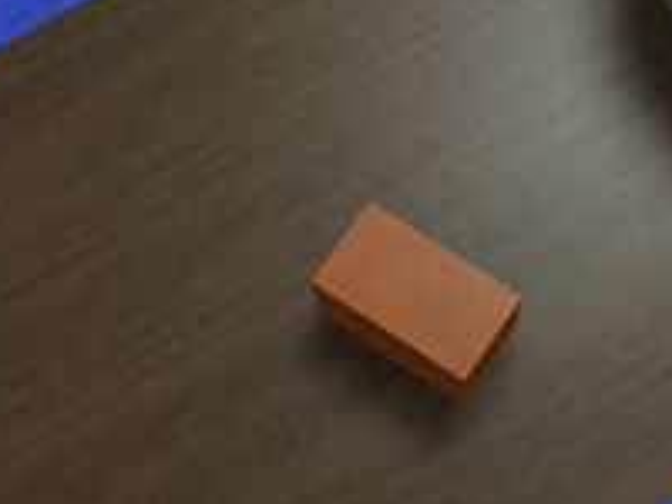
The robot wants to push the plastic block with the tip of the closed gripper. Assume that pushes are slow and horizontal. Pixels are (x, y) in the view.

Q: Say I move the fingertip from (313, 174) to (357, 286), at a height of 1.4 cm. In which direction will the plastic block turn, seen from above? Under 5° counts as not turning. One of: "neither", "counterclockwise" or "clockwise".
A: counterclockwise
